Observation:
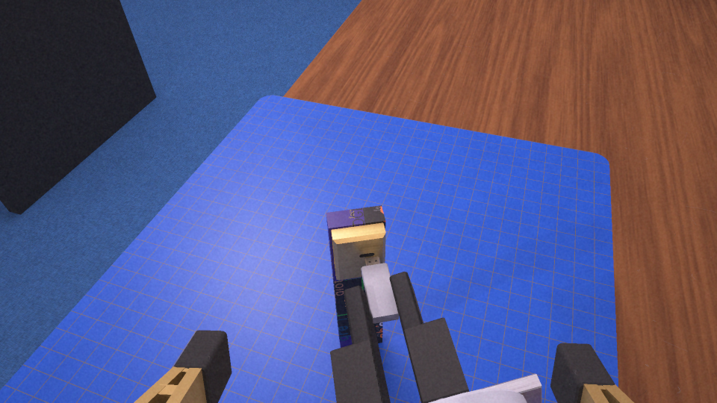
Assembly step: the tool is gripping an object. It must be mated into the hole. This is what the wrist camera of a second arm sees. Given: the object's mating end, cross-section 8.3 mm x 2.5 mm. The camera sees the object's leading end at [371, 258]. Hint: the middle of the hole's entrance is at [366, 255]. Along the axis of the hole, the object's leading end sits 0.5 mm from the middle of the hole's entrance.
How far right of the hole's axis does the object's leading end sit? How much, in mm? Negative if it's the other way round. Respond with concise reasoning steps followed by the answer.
Tip at [371, 258], hole at [366, 255]
Gap along the axis ≈ 0.5 mm
Pushed straight in, it lands at [371, 257]
Its miss has a component of 4.2 px right
Scale that way ≈ 1.74 px/mm
Offset = 4.2 / 1.74 = 2.4 mm
Final answer: 2.4
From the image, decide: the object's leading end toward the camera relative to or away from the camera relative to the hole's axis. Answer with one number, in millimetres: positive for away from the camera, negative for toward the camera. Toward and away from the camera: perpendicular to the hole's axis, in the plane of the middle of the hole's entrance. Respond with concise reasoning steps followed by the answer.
Tip at [371, 258], hole at [366, 255]
Gap along the axis ≈ 0.5 mm
Pushed straight in, it lands at [371, 257]
Its miss has a component of 3.5 px away from the camera
Scale that way ≈ 1.07 px/mm
Offset = 3.5 / 1.07 = 3.3 mm
Final answer: 3.3
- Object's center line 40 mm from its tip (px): [385, 318]
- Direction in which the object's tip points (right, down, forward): [-0.16, -0.70, 0.70]
